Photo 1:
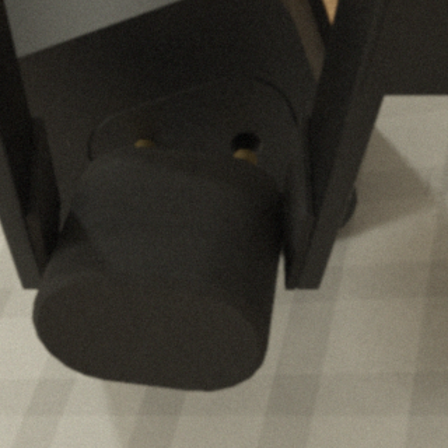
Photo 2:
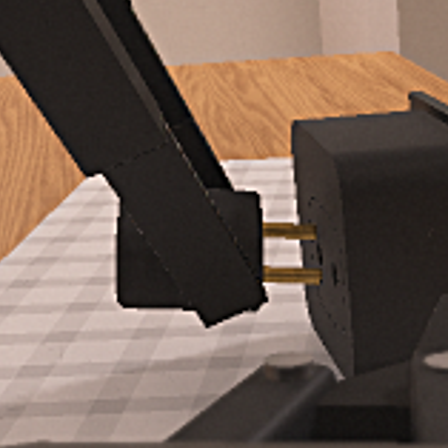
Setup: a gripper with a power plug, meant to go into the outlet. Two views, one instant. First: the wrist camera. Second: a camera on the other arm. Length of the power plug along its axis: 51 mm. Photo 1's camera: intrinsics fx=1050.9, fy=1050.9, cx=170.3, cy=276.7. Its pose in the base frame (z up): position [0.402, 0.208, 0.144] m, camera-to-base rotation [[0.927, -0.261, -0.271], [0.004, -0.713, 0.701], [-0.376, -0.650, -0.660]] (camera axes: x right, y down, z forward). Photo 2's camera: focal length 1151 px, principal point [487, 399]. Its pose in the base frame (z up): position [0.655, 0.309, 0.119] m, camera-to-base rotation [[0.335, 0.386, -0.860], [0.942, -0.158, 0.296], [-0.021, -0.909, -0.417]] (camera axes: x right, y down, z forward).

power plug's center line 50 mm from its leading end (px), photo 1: [148, 333]
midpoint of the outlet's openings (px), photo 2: [326, 264]
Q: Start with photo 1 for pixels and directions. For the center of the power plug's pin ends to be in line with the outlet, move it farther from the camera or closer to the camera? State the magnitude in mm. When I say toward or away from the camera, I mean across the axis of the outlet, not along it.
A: farther, 3.1 mm
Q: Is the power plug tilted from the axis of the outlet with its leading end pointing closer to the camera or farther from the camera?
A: farther
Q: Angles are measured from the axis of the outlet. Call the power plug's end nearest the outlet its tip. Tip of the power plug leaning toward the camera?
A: No
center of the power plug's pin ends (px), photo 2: [319, 254]
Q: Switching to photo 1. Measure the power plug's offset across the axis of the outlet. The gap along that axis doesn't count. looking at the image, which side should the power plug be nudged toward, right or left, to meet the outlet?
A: right
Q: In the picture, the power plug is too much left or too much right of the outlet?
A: Too much left
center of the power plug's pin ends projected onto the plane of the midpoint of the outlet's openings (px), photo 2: [326, 253]
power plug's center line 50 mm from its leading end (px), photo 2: [124, 245]
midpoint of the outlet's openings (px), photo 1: [199, 159]
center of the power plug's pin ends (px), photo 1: [195, 152]
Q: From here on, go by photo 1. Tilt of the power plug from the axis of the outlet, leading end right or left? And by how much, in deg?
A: right, 8.9 deg
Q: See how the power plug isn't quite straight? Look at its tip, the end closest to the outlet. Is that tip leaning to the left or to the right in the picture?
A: Right
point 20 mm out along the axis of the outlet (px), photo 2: [252, 273]
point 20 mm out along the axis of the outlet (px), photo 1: [201, 229]
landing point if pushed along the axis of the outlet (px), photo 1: [195, 146]
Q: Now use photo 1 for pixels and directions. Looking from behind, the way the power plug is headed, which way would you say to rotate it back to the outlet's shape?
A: Counterclockwise.
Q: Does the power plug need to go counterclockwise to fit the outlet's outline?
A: Yes
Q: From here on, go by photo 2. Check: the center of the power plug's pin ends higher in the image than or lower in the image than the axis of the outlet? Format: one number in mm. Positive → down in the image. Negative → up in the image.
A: -3.0
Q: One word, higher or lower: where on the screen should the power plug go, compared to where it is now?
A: lower
